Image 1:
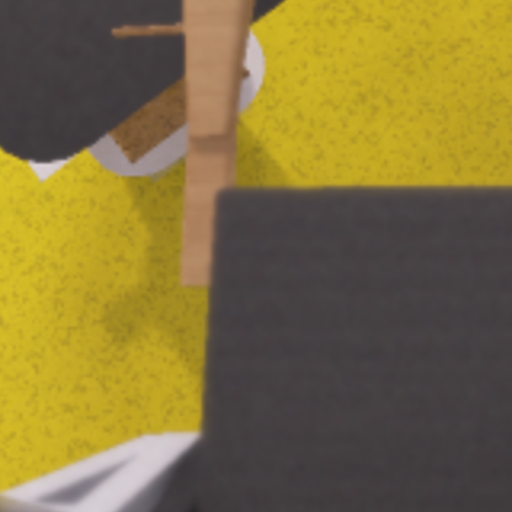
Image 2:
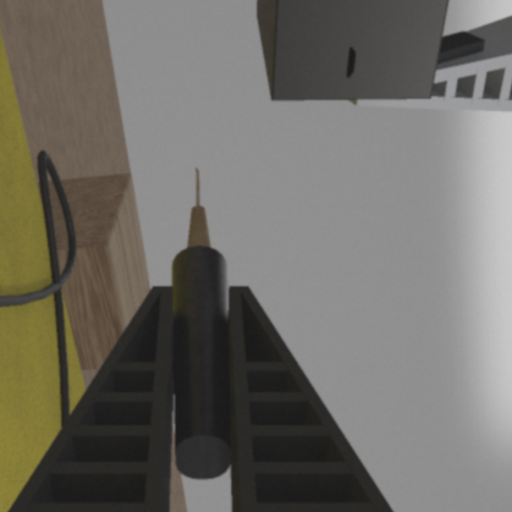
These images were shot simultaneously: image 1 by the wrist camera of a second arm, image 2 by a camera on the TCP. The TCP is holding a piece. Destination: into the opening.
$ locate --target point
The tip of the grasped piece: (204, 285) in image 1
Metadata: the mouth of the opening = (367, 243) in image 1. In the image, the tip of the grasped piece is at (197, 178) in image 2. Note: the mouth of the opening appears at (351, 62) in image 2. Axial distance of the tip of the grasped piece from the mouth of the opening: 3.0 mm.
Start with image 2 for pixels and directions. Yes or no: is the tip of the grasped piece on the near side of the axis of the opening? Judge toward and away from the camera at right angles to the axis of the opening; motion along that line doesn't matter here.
no

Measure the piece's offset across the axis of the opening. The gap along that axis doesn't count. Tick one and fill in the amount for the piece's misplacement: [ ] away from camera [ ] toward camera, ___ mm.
Away from camera, 14.5 mm

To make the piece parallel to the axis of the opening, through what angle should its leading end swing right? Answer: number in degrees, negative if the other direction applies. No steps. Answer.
0

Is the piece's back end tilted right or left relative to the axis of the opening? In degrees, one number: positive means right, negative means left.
0

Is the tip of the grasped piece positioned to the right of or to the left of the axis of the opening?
left

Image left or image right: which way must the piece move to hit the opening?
Image right

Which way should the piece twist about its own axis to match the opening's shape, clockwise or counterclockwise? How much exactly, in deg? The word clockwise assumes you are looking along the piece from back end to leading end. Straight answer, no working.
counterclockwise, 1°

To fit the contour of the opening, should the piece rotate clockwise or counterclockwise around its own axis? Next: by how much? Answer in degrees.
counterclockwise, 1°

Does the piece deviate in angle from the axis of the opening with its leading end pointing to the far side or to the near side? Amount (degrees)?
near side, 1°

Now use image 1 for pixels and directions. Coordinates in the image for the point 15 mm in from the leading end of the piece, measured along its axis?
(211, 124)

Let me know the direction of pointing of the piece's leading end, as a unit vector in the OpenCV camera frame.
[0.01, 0.97, -0.22]

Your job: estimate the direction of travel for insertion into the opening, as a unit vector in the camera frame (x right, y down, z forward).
[-0.02, 0.97, -0.23]

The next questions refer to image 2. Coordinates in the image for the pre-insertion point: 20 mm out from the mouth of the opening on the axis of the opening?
(369, 108)

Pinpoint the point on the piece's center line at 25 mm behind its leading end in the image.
(199, 251)

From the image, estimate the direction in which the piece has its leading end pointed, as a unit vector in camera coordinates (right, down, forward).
[-0.01, -0.67, 0.74]

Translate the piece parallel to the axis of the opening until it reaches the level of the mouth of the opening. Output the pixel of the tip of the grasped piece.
(197, 170)

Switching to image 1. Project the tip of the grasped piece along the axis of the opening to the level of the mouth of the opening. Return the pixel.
(202, 318)

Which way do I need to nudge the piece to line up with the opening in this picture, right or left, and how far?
Right, 12.7 mm

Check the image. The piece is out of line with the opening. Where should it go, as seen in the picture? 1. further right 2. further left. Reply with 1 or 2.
1
